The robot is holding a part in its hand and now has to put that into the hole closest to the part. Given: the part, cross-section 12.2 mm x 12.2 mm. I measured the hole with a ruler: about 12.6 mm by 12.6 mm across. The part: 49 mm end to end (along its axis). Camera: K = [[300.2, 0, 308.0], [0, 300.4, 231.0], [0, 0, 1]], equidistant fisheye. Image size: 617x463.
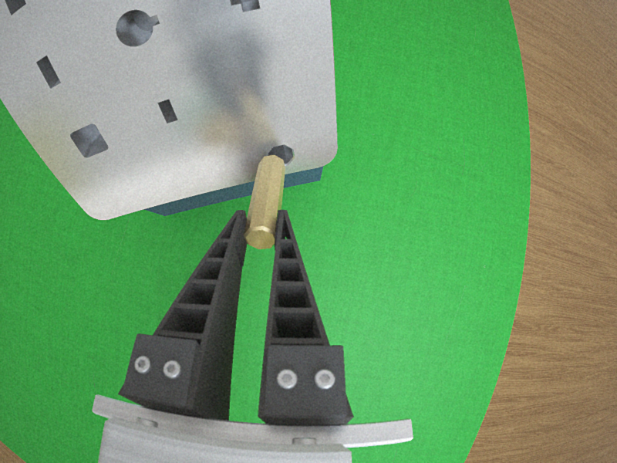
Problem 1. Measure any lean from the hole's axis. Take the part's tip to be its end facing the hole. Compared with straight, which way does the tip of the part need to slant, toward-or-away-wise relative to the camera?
Toward the camera

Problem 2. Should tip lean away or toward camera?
toward

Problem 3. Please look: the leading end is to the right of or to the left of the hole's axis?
Left

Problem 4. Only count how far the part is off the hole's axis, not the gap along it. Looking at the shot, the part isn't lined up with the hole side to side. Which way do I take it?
Right

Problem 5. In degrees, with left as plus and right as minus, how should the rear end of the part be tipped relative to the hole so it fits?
-10°

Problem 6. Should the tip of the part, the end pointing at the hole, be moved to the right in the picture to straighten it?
No
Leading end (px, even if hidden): (272, 165)
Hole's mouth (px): (280, 156)
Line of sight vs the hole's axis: 39°
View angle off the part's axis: 35°
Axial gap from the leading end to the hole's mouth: 0.0059 m
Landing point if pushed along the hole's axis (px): (271, 157)
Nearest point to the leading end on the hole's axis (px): (282, 163)
